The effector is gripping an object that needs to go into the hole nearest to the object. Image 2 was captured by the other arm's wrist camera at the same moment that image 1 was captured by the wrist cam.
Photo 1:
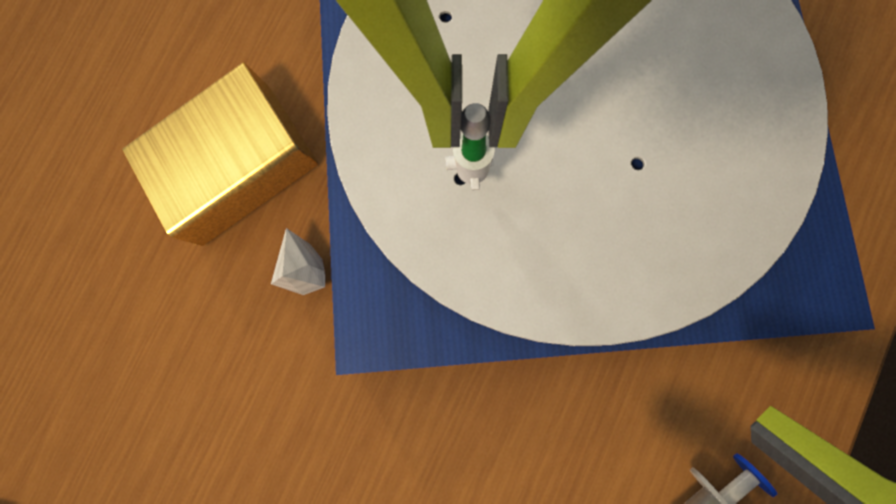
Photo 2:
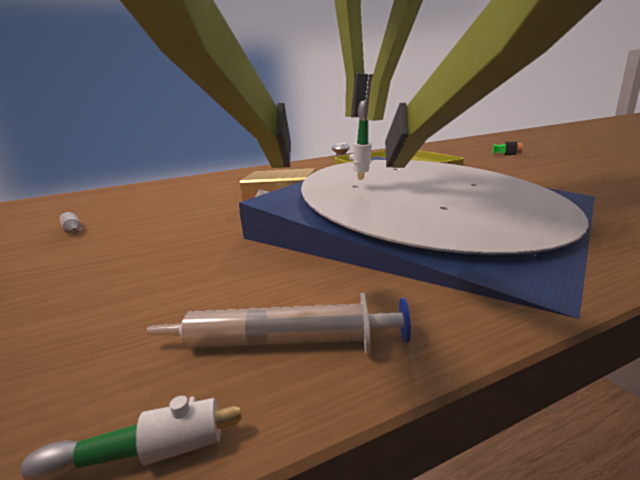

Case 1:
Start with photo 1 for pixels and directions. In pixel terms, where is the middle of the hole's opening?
(460, 178)
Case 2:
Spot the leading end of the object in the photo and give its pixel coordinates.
(472, 174)
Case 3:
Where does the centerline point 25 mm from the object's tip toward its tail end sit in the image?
(473, 150)
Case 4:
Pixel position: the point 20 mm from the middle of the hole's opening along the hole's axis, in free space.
(461, 159)
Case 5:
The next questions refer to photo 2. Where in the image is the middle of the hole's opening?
(355, 186)
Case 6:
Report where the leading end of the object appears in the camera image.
(360, 179)
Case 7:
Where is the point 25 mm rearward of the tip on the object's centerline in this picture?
(362, 144)
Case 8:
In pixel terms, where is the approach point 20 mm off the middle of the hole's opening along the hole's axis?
(357, 159)
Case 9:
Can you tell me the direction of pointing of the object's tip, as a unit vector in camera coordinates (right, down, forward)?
[0.00, 0.89, 0.45]
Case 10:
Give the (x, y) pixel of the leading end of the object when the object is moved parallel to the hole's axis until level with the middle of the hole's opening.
(359, 187)
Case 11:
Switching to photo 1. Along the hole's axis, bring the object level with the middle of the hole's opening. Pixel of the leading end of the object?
(472, 180)
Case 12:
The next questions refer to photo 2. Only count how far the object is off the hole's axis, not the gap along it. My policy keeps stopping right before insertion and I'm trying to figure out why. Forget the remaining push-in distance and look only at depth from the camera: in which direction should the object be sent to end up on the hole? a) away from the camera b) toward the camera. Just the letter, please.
a
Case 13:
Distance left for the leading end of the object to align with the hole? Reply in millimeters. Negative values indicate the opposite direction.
3
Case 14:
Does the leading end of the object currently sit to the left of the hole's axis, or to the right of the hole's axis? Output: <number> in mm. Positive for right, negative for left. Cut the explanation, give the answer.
3
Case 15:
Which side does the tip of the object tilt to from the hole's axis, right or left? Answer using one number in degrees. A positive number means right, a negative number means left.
2
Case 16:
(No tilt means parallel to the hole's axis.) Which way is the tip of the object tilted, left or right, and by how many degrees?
Right, 2 degrees
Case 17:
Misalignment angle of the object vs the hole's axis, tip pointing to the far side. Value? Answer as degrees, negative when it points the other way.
1
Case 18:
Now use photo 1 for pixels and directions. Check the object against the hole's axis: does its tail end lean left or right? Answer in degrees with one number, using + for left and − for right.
1
